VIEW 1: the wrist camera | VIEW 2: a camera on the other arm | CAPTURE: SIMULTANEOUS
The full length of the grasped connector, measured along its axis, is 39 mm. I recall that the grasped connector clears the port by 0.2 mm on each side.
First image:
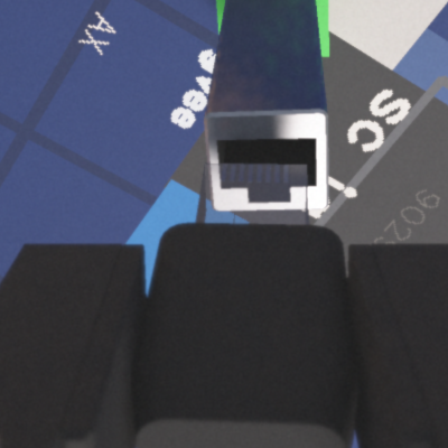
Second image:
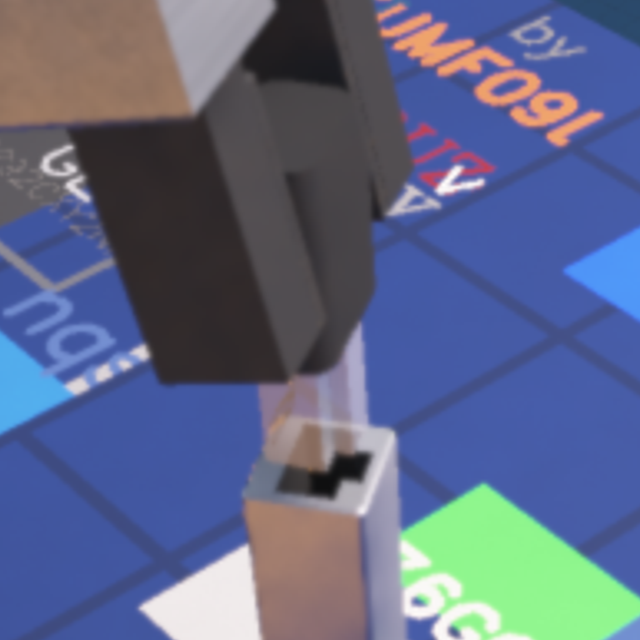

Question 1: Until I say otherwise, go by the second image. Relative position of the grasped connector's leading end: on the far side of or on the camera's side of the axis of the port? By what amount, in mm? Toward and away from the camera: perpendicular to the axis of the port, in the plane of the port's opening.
1 mm to the camera's side

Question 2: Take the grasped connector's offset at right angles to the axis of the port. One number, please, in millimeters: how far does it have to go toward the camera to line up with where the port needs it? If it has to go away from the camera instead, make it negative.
-1 mm

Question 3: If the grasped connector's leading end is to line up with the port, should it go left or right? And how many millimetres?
0 mm

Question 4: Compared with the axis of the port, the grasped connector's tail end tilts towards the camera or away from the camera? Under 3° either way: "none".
none

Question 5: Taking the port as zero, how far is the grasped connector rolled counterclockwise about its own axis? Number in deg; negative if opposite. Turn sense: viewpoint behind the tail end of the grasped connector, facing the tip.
-3

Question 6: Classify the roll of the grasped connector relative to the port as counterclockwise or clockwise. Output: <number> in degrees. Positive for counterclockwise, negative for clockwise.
-3
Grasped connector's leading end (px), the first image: (255, 187)
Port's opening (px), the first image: (267, 163)
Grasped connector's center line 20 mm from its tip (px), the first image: (249, 303)
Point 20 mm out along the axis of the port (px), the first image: (264, 268)
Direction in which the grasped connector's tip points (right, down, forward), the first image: [0.05, -0.47, 0.88]
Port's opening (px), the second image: (319, 461)
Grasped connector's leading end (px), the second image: (313, 433)
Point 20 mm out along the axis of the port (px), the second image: (306, 315)
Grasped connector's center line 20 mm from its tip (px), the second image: (299, 283)
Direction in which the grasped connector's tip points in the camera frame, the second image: [0.01, 0.70, 0.72]
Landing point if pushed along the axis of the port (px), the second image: (316, 468)
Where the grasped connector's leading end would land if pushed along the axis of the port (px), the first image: (256, 164)

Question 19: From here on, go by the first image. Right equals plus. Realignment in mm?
1 mm

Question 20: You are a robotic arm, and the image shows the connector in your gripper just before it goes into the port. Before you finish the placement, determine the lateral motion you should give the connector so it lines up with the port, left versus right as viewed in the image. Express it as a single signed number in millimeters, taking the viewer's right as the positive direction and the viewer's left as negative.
+1 mm
